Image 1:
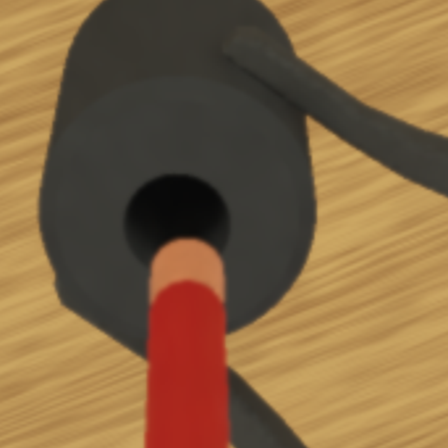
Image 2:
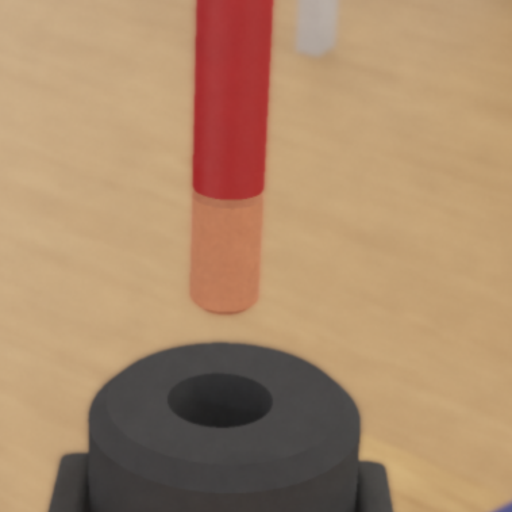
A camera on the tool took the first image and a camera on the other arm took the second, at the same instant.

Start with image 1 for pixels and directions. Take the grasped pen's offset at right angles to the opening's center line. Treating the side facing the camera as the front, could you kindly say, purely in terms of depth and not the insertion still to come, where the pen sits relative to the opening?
Behind it
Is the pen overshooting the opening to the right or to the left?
right
